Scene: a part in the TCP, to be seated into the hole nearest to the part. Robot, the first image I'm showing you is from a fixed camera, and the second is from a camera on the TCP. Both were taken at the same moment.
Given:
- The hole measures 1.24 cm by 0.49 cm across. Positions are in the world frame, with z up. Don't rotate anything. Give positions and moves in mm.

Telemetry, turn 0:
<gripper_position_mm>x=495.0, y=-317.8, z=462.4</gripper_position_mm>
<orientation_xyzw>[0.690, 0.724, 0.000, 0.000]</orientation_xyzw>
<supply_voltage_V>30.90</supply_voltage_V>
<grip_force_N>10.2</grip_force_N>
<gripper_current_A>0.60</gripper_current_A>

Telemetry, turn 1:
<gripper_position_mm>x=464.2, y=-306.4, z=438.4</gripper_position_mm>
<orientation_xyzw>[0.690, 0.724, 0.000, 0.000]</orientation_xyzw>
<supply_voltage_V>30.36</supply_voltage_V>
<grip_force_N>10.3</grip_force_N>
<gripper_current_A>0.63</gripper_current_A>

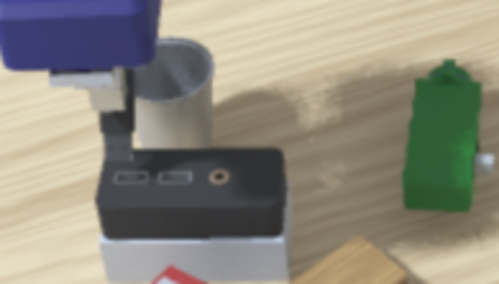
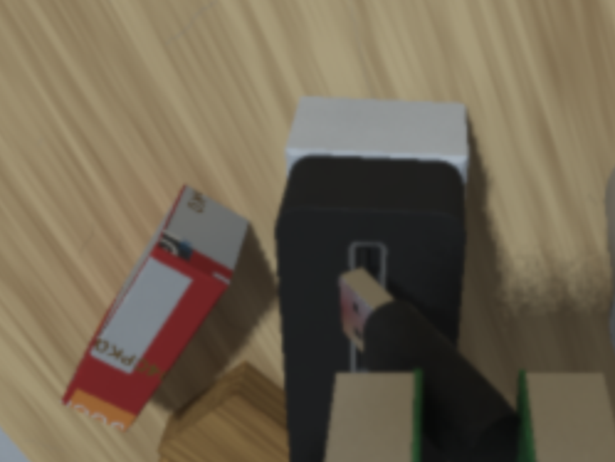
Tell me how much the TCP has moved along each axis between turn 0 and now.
x=-30.8, y=11.4, z=-24.0
